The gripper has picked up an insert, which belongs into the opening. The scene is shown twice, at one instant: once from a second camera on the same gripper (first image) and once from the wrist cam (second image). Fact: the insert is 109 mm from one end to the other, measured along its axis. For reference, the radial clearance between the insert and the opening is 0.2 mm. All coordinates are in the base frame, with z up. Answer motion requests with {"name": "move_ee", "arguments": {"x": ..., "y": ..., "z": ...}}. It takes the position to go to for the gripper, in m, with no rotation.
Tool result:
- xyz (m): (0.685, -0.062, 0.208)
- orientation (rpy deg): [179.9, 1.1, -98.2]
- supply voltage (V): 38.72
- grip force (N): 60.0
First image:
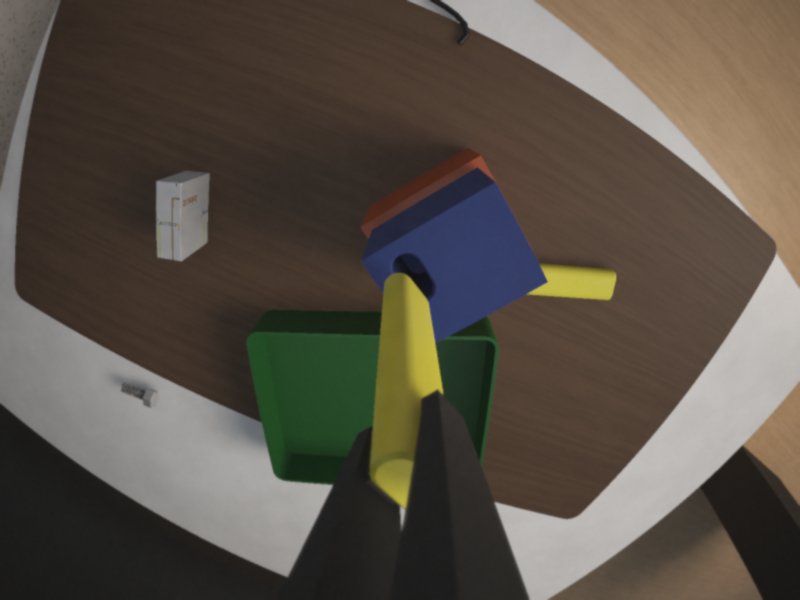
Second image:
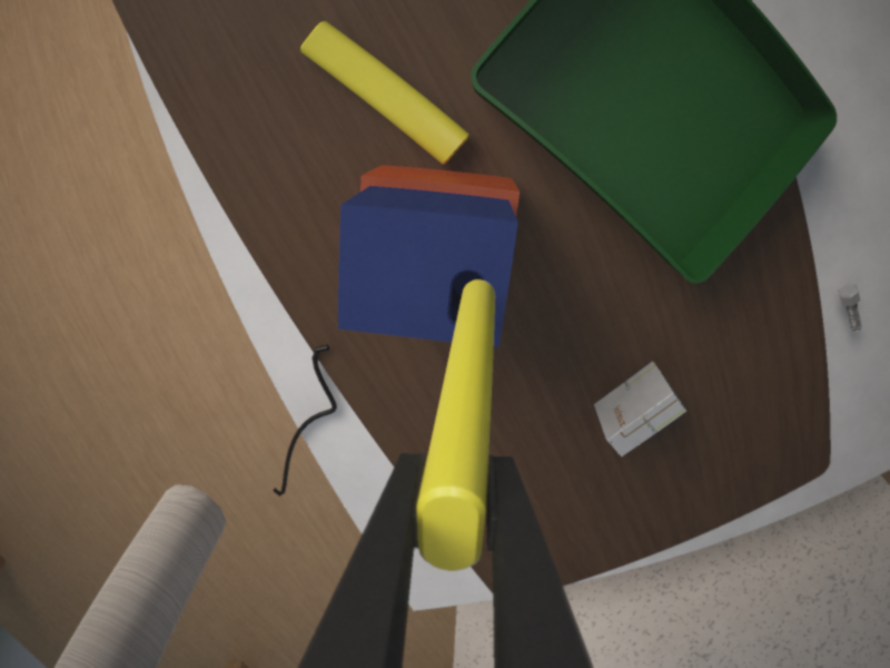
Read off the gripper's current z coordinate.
0.208
